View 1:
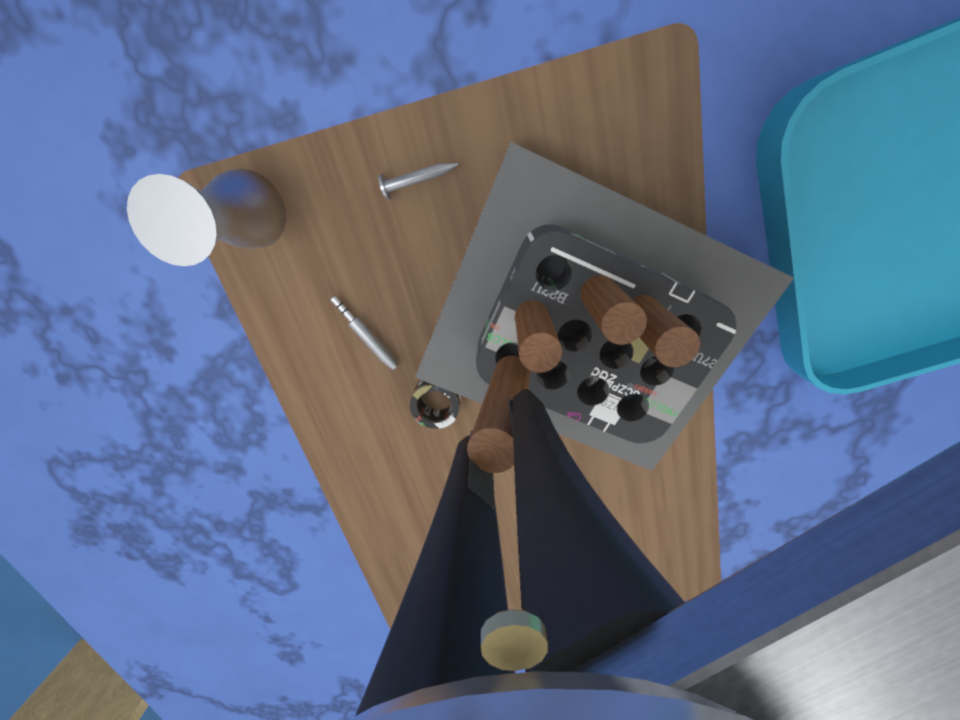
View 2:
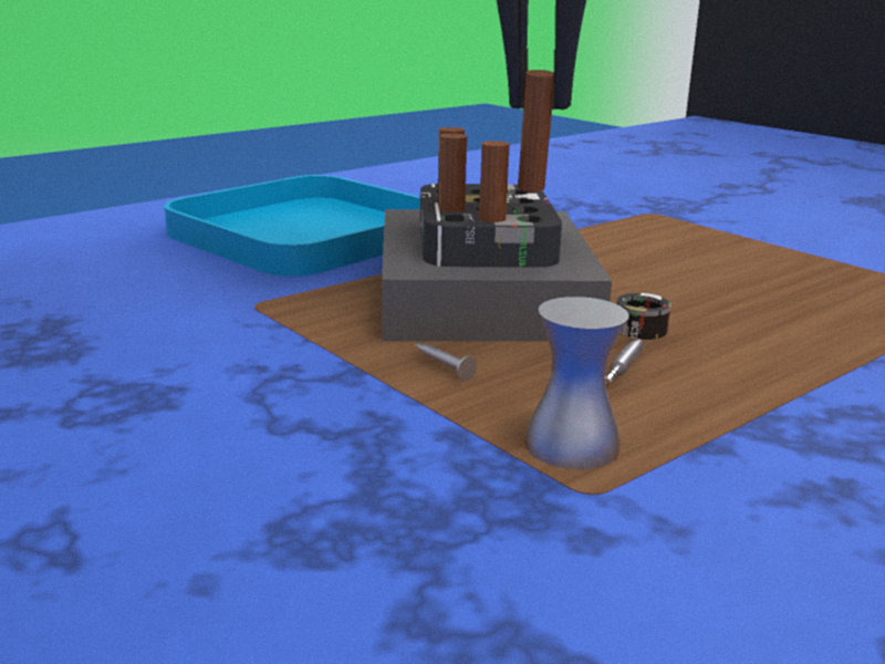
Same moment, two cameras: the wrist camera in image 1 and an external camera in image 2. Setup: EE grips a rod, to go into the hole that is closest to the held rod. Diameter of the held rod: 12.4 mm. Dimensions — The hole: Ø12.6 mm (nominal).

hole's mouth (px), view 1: (511, 357)
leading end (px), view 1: (512, 372)
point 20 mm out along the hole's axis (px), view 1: (513, 381)
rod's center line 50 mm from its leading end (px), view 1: (493, 449)
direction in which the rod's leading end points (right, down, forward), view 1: [0.16, -0.36, 0.92]
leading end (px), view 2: (531, 187)
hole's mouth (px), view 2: (530, 219)
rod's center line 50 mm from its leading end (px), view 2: (540, 74)
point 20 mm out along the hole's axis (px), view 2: (533, 175)
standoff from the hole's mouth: 14.8 mm
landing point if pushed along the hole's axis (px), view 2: (529, 219)
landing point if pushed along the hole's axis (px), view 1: (511, 356)

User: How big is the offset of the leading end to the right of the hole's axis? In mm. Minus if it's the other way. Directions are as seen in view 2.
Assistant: -0.5

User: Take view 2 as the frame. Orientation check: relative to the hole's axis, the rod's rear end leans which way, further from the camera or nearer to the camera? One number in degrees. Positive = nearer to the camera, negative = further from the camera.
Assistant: 7.7

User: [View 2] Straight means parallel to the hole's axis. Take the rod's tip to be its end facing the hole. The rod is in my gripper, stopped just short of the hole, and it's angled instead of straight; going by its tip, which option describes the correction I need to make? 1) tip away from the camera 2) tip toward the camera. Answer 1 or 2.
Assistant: 2

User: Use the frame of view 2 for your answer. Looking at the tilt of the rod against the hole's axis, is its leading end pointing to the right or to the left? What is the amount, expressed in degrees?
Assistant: left, 1.5°
